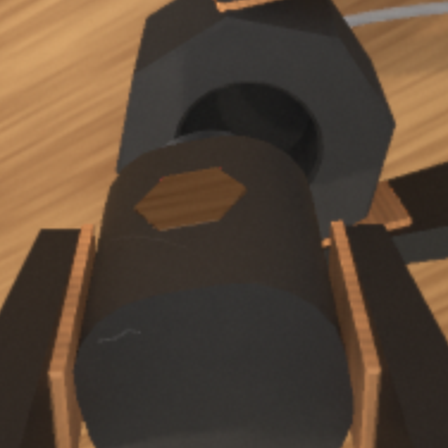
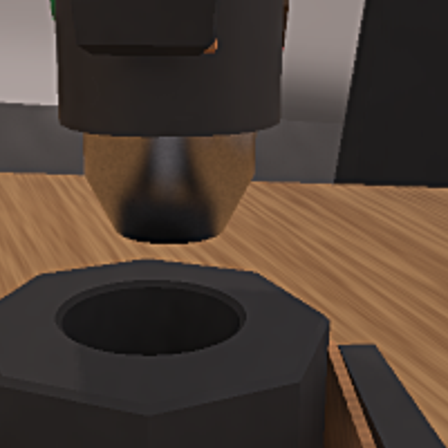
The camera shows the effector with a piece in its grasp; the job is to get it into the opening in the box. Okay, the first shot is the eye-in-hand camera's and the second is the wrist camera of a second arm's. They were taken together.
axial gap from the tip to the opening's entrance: 0.012 m
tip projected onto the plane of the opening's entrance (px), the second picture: [169, 297]
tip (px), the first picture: [211, 172]
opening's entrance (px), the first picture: [248, 149]
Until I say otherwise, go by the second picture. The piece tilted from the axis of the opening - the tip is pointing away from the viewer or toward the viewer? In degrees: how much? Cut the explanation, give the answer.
1° away
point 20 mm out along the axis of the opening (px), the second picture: [149, 189]
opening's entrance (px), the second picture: [150, 313]
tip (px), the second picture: [169, 226]
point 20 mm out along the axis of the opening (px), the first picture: [250, 204]
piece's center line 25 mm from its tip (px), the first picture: [212, 253]
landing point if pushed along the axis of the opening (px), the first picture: [212, 141]
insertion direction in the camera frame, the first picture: [0.02, -0.37, 0.93]
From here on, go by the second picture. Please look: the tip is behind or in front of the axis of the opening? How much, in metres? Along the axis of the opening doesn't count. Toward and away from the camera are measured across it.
0.007 m behind
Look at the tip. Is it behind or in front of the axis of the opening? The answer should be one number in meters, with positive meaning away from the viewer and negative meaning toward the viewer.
0.007
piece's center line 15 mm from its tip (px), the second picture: [169, 134]
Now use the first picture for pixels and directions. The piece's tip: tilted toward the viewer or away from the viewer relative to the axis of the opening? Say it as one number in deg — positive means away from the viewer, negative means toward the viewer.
0
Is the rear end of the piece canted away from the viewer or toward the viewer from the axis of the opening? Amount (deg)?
0°
